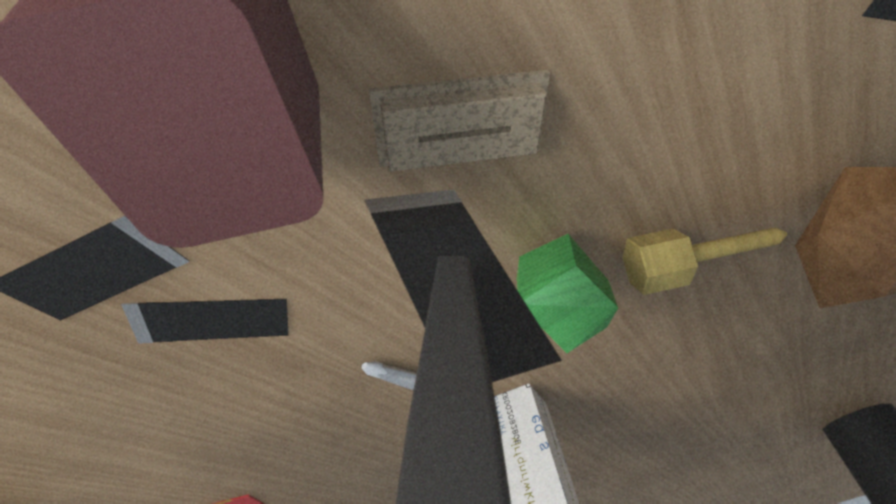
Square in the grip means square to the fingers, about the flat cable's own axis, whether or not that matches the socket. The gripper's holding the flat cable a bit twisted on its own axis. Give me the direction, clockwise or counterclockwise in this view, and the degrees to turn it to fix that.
Counterclockwise, 14°
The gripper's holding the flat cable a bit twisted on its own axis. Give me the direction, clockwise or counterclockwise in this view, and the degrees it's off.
Clockwise, 14°
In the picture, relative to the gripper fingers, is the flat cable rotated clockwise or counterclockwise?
It's rotated clockwise.
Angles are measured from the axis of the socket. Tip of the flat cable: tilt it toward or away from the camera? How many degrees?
Away, 5°
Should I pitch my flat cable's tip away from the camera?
Yes.
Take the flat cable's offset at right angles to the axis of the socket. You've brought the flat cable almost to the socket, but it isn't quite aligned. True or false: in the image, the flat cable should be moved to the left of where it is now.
False
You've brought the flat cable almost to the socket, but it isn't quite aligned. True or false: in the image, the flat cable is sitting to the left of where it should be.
True
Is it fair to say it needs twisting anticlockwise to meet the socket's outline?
Yes
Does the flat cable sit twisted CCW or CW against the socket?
It sits twisted 14° CW.
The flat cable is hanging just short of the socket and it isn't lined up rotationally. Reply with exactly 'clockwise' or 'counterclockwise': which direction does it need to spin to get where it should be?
counterclockwise
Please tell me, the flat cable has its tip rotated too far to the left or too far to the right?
Too far to the left.
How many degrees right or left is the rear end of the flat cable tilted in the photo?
13° right.
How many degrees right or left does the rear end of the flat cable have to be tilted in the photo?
13° left.
